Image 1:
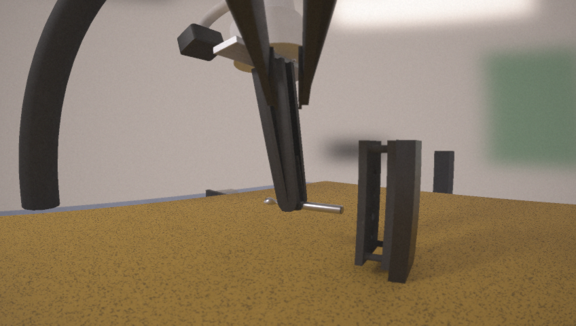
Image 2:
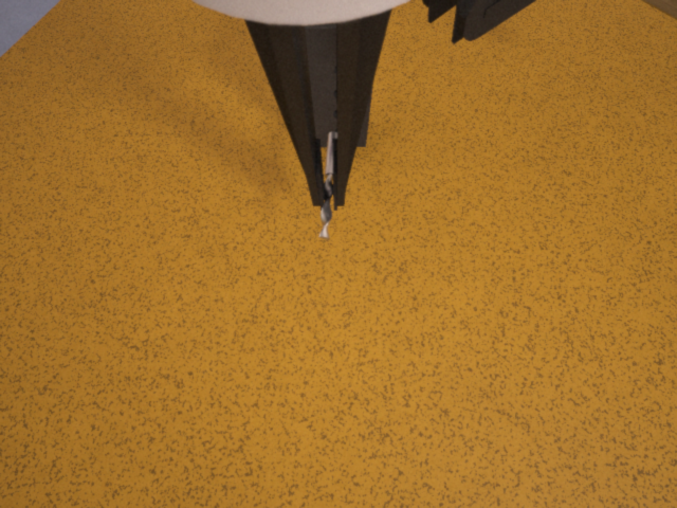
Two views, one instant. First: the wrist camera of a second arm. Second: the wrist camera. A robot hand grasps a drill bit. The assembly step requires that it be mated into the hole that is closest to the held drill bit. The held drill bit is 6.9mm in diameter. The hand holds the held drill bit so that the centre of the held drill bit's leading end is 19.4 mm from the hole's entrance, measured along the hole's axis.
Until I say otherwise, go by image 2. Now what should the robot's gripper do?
Tilt the drill bit's back end 4° right, pivoting on its leading end. Shift the drill bit 3.7 mm right and 0.9 mm to the far side. Then push it straight in.
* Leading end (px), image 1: [342, 210]
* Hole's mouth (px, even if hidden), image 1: [365, 214]
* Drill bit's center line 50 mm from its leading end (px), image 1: [288, 203]
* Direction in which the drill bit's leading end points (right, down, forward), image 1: [0.82, 0.02, -0.58]
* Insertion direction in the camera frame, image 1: [0.85, 0.03, -0.52]
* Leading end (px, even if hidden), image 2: [333, 134]
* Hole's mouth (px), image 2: [339, 114]
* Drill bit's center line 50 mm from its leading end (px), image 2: [327, 200]
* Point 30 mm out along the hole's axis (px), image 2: [339, 148]
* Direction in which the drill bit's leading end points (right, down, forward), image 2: [0.07, -0.93, 0.37]
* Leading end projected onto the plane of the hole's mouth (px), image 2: [333, 113]
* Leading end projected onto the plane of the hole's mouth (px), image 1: [367, 212]
